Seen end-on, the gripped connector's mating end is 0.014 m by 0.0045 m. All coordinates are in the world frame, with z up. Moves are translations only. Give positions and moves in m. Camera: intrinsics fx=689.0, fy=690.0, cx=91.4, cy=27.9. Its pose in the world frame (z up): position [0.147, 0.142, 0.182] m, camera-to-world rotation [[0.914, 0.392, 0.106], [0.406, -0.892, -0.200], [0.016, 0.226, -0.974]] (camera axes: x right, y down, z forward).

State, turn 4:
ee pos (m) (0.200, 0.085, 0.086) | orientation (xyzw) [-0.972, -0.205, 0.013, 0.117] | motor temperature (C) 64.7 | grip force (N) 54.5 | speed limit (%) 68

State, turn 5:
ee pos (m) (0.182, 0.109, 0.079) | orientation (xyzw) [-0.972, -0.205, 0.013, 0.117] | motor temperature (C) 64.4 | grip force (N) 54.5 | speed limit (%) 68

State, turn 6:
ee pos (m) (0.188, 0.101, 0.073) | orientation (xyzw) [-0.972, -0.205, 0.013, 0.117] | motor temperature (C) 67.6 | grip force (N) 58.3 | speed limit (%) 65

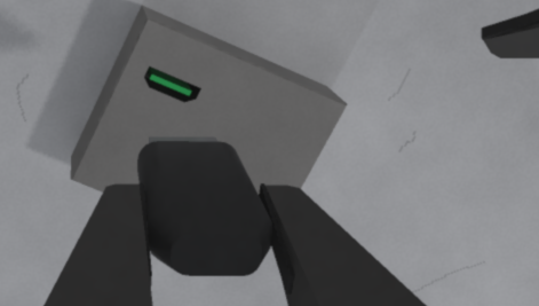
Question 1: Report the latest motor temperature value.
67.6 C
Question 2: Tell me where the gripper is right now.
(0.188, 0.101, 0.073)
